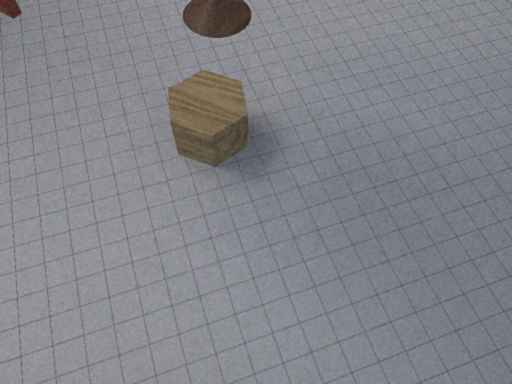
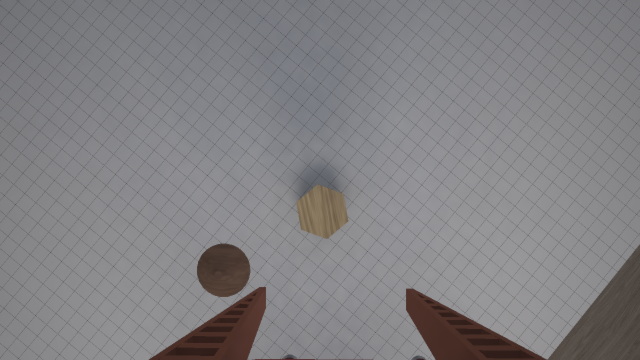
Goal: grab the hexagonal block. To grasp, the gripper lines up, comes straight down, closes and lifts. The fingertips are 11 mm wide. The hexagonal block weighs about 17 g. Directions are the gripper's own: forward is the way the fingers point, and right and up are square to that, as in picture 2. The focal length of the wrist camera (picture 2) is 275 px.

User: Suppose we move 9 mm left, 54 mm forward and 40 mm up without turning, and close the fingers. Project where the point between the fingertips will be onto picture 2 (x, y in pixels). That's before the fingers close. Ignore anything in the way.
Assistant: (320, 211)

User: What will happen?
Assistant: The fingers miss it, and close on air.

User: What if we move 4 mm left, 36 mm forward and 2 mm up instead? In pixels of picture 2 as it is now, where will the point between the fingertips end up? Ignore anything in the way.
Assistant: (327, 272)

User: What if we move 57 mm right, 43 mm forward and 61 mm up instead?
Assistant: (415, 183)
